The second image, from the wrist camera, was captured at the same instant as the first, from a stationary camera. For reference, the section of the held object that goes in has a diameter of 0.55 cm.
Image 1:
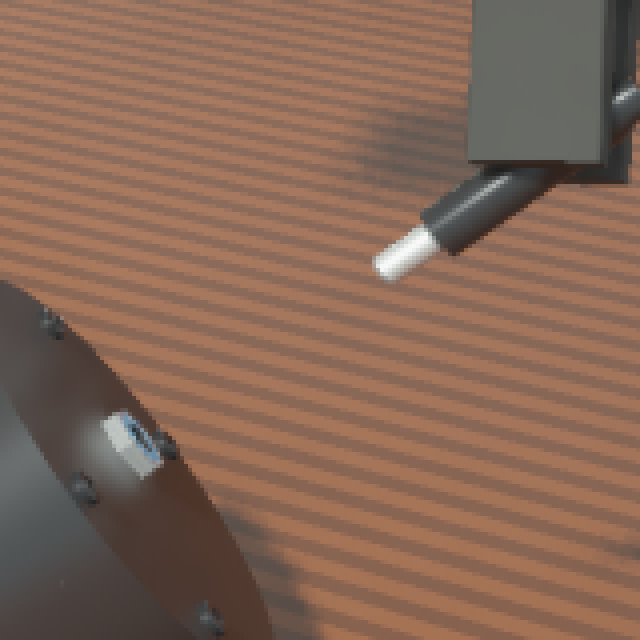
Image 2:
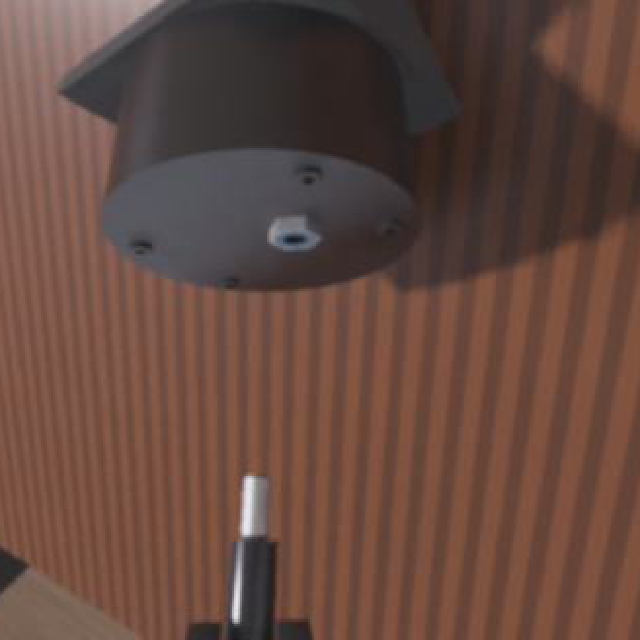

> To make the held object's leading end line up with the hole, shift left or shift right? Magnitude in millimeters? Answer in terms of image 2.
7.7 mm right
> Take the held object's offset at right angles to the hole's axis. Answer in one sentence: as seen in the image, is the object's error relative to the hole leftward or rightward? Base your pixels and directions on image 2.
Its error is leftward.
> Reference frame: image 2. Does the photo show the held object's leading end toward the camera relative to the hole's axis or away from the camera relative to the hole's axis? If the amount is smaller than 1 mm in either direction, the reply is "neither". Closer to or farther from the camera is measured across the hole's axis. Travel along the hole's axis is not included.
Away
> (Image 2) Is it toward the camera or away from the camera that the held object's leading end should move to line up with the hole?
Toward
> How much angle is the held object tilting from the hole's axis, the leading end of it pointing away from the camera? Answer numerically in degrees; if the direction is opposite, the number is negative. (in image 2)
0
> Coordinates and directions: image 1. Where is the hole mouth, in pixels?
[140, 438]
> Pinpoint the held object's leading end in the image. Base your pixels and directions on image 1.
[380, 274]
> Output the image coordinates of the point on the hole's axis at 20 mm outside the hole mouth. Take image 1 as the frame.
[235, 372]
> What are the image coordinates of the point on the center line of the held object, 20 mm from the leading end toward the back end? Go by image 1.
[483, 202]
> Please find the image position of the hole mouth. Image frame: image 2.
[295, 239]
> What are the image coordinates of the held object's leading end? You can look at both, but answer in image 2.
[258, 475]
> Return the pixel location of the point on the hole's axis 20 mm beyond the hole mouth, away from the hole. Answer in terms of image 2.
[295, 321]
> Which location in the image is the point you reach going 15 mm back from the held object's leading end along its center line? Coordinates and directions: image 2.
[253, 566]
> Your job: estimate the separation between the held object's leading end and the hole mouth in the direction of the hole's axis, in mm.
50.3
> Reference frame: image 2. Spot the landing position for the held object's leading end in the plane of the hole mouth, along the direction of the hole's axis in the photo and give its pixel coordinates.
[263, 243]
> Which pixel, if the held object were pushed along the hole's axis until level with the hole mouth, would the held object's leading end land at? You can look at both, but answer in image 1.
[132, 446]
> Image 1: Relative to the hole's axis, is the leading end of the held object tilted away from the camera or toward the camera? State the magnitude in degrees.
2 degrees away
